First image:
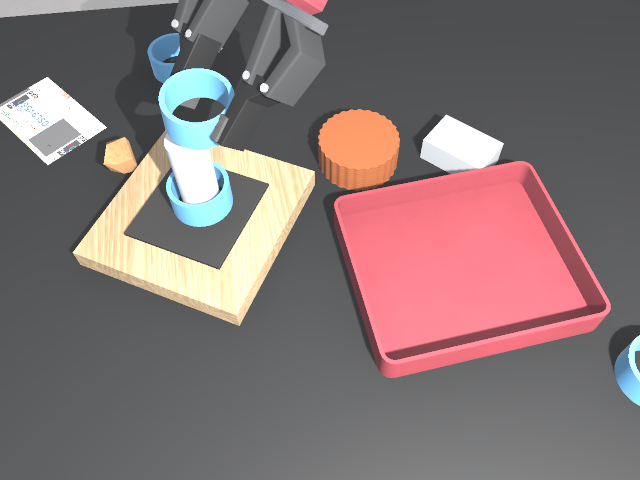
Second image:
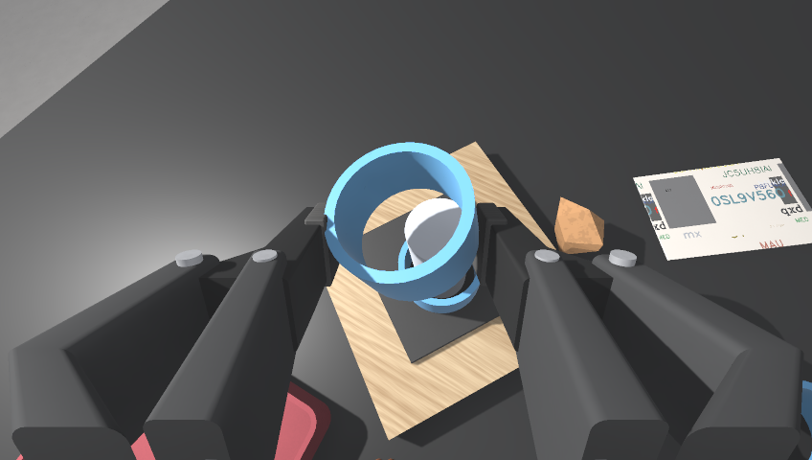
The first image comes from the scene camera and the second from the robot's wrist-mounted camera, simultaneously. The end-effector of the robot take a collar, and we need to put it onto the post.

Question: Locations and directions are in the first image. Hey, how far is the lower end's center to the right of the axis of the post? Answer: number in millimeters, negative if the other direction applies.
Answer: 11.6
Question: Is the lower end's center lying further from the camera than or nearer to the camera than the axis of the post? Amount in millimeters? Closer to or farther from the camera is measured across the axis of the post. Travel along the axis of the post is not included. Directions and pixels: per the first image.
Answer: 3.9 mm nearer
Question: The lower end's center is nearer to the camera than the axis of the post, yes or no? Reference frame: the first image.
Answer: Yes
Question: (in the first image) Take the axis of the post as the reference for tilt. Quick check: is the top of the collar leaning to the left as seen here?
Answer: No.
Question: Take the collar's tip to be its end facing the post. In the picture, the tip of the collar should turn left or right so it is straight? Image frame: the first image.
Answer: right
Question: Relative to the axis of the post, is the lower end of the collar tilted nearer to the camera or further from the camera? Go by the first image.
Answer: Further
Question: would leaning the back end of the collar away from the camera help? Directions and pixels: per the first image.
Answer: yes
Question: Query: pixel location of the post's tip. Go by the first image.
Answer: [185, 139]
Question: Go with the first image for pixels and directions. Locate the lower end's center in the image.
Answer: [200, 121]
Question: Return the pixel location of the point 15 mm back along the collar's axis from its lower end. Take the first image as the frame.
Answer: [197, 104]
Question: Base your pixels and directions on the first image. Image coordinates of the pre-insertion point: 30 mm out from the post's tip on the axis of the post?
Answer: [174, 102]
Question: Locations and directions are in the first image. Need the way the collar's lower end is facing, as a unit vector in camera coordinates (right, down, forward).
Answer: [-0.07, 0.46, 0.89]
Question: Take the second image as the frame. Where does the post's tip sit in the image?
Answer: [439, 228]
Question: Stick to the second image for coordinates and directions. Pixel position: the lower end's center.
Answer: [413, 236]
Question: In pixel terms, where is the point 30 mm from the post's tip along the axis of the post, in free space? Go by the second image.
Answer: [437, 188]
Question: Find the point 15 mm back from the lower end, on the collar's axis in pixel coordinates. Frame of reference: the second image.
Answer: [401, 216]
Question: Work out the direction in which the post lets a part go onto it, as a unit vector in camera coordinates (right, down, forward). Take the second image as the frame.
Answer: [0.11, 0.39, 0.92]
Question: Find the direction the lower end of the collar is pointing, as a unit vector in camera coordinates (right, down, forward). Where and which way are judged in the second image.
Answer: [0.24, 0.39, 0.89]
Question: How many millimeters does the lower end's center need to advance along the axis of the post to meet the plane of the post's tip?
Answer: 15.8 mm
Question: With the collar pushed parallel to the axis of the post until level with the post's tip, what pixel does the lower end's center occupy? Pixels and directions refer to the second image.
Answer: [417, 252]
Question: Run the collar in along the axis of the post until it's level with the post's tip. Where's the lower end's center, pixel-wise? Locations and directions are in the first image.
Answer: [205, 139]
